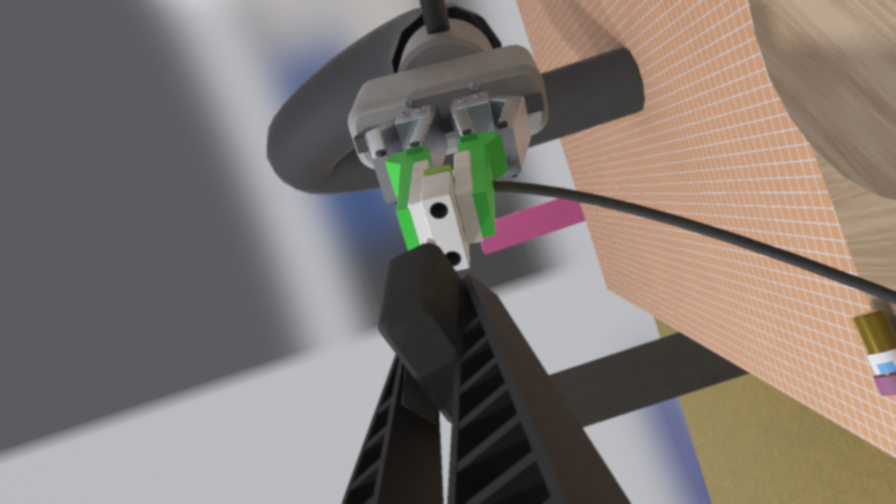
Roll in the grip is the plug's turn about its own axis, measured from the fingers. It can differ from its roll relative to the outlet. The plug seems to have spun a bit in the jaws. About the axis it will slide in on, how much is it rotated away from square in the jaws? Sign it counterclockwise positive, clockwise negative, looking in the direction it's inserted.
-20°

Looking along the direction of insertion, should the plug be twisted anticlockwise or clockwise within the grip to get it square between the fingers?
anticlockwise

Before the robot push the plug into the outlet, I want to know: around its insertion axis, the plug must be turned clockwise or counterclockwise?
Clockwise
